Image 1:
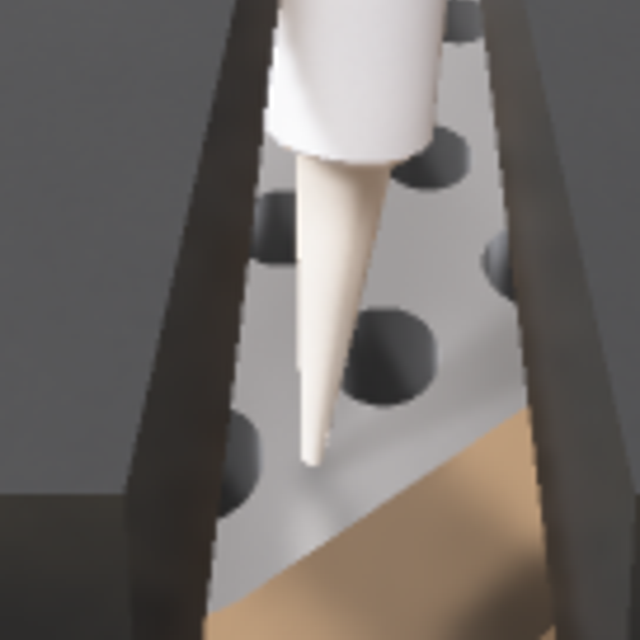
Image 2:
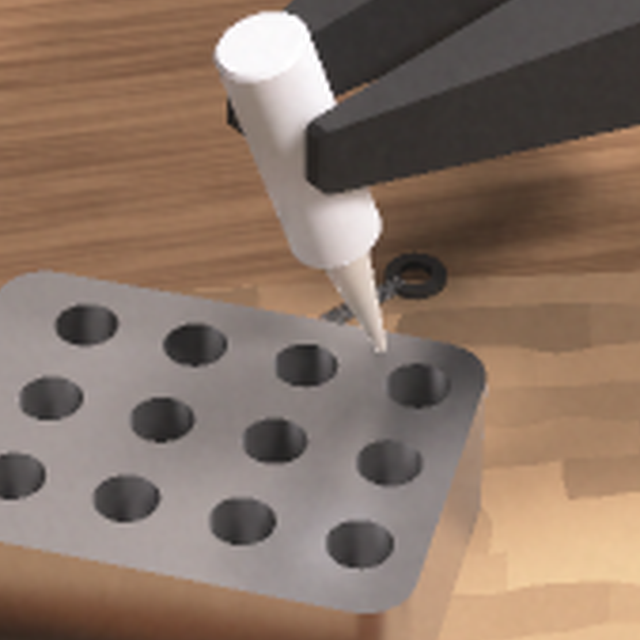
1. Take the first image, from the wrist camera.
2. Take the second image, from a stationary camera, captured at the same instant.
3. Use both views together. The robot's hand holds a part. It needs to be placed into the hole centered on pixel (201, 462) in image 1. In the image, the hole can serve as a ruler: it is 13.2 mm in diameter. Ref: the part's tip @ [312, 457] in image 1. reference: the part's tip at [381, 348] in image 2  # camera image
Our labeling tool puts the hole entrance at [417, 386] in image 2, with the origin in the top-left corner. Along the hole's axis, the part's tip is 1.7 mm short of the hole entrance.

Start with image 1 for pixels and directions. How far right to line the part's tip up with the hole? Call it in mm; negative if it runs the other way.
-11.6
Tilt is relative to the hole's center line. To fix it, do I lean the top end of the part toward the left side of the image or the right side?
Left side
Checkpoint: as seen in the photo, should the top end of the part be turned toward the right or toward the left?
left
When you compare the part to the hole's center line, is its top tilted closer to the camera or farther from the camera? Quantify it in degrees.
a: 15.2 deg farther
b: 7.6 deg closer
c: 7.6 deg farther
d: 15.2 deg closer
a
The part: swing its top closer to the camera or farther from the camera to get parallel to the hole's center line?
closer
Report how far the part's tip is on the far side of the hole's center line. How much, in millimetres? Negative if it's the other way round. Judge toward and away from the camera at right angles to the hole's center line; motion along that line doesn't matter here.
-2.4
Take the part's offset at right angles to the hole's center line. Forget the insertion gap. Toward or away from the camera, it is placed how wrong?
Too much toward the camera
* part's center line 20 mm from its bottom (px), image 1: [333, 260]
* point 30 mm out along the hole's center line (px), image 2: [420, 271]
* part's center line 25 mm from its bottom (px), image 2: [348, 265]
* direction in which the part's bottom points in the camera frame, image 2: [0.29, 0.71, 0.64]
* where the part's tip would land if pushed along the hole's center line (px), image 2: [381, 354]
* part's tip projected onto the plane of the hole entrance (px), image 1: [312, 470]
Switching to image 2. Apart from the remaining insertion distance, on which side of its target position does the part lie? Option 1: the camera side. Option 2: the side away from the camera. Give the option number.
2
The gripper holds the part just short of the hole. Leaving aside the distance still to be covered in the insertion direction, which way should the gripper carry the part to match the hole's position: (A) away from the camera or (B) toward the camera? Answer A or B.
B
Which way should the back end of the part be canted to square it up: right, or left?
It should be canted right.
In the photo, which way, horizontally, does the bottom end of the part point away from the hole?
Right
